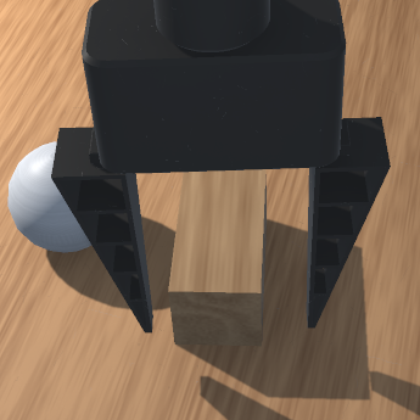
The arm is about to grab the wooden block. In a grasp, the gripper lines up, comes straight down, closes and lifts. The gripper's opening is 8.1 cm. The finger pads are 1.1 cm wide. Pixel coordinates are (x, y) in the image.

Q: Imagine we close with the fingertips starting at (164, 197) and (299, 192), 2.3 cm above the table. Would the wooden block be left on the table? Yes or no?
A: No
